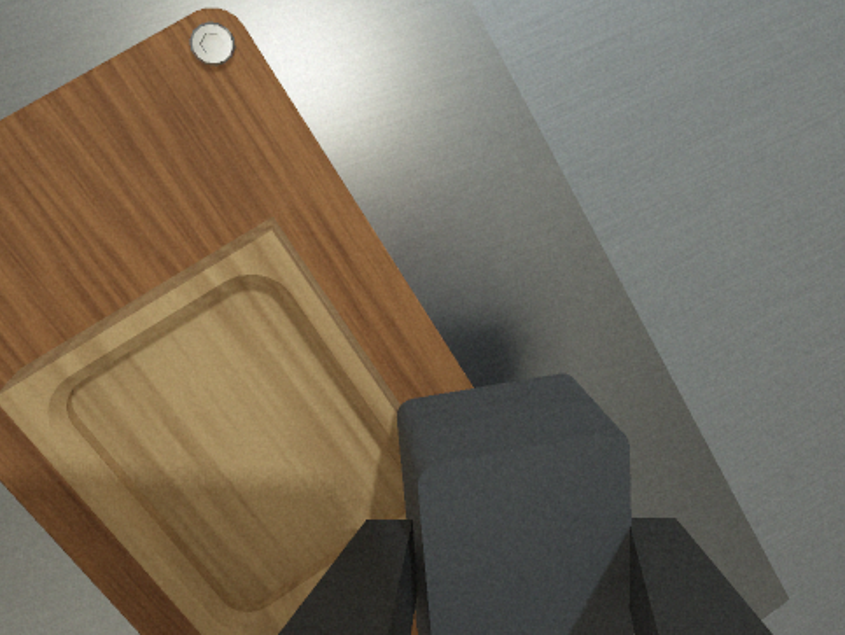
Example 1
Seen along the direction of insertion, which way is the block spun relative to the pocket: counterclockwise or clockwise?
It's spun clockwise.
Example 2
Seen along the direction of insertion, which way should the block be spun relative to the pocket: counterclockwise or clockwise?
It should be spun counterclockwise.
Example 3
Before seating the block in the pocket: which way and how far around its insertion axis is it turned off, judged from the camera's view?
clockwise 26°
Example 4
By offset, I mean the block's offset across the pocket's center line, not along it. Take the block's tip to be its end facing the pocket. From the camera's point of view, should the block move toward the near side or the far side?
Toward the near side.
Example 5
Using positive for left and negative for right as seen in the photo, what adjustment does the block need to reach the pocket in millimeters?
+37.2 mm
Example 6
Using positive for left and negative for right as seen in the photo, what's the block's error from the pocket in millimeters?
-37.2 mm
